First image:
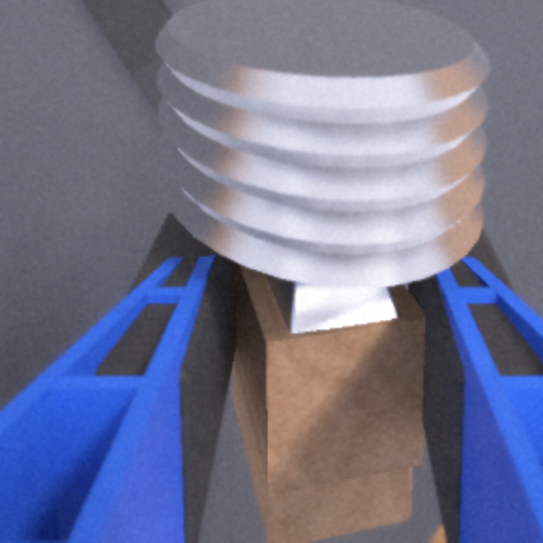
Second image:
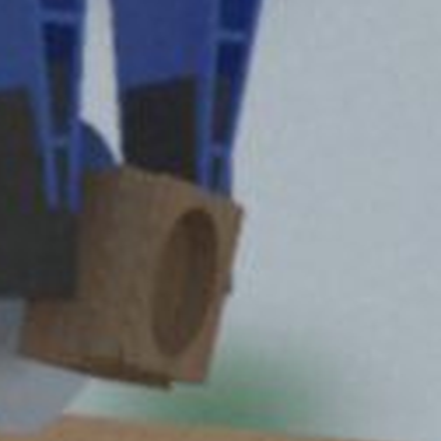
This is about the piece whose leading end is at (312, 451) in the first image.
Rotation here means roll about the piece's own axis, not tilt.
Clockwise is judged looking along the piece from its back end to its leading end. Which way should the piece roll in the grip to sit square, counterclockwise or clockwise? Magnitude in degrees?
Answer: Clockwise, 15.1°
